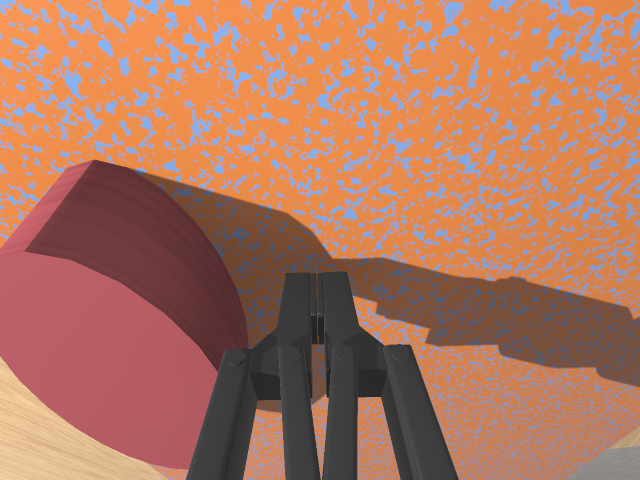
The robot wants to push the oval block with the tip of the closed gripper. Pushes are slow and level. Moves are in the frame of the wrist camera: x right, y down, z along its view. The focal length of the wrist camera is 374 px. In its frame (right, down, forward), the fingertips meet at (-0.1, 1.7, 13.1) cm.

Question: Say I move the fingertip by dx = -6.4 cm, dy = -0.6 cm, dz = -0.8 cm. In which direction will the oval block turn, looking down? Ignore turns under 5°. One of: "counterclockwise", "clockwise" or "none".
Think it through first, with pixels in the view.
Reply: The push goes from (316, 288) to (122, 274).
In the view, it goes mostly left.
The center of mass is at (156, 358). Projected to the push's height, it's at (160, 344).
The push's line passes above the center of mass.
Pushing left, above the center of mass, turns it counterclockwise.
Answer: counterclockwise

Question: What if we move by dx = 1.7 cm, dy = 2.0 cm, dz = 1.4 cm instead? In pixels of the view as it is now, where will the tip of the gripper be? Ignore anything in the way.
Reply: (361, 334)

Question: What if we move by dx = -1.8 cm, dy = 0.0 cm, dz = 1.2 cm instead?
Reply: (270, 284)
